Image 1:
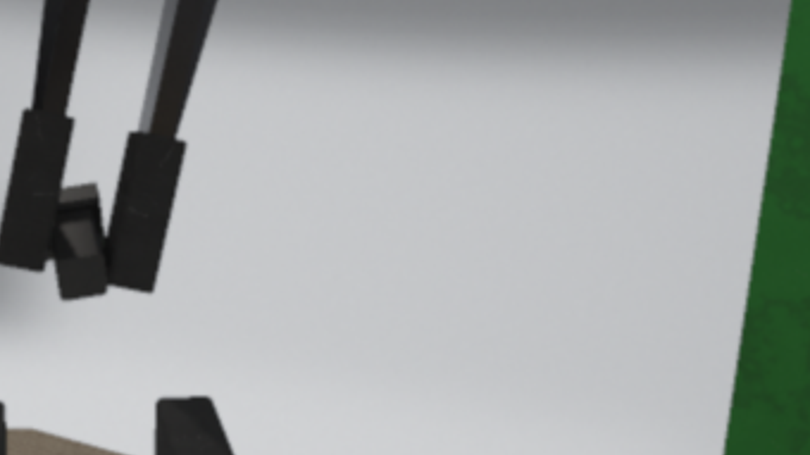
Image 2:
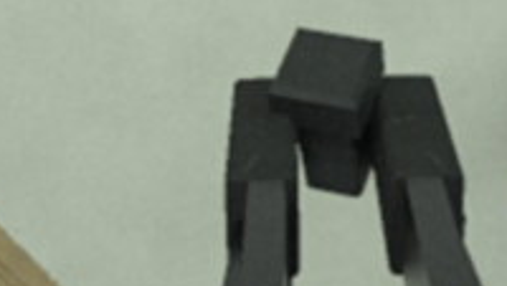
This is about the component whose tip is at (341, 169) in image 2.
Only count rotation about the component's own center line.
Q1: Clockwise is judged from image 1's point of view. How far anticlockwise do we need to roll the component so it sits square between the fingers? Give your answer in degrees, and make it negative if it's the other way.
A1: -19.9
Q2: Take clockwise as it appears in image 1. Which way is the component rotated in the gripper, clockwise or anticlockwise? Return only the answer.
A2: anticlockwise
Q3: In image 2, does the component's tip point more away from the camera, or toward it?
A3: away
